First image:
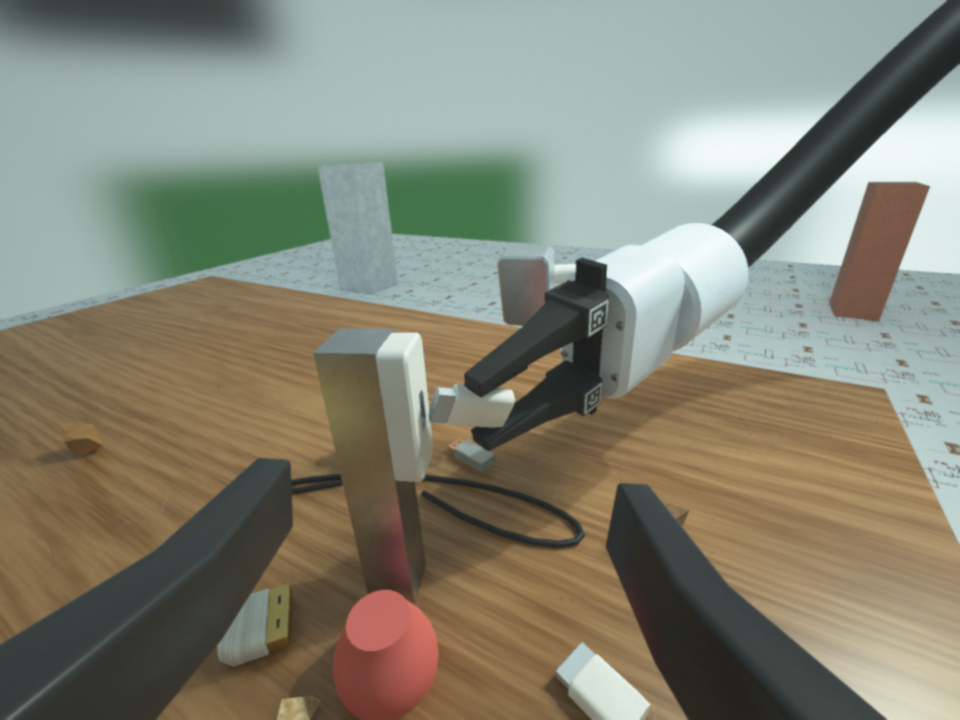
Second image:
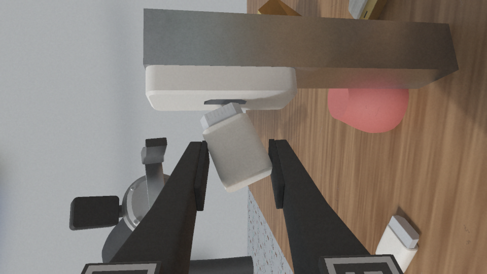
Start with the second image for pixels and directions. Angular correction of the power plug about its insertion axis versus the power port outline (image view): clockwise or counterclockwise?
clockwise
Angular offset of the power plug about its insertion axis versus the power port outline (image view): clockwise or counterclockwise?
counterclockwise
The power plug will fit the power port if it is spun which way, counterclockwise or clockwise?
clockwise
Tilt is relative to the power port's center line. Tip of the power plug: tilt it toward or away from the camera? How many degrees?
Toward, 20°
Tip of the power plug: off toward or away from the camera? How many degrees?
Away, 20°
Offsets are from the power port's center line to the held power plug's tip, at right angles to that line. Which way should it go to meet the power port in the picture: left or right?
Right
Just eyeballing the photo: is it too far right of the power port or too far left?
It's too far left.
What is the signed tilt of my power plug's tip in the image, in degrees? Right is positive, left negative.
-18°
